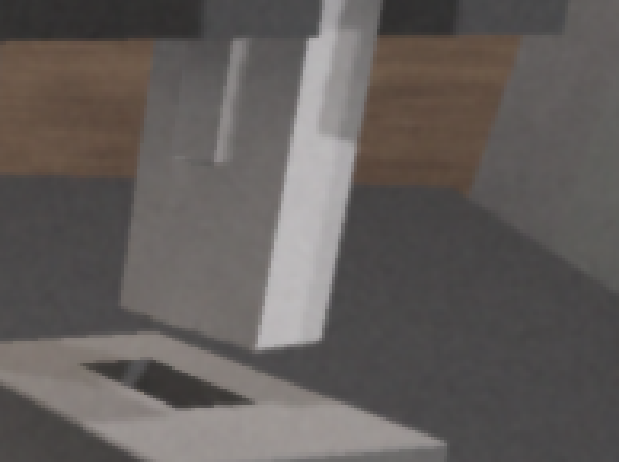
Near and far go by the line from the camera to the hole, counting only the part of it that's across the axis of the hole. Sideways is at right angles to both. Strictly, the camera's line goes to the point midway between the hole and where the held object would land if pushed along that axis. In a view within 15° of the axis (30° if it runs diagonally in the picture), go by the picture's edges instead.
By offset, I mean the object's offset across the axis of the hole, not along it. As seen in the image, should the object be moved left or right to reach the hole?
Left

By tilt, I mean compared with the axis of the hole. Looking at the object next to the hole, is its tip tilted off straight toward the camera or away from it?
Its tip is tilted off away from the camera.
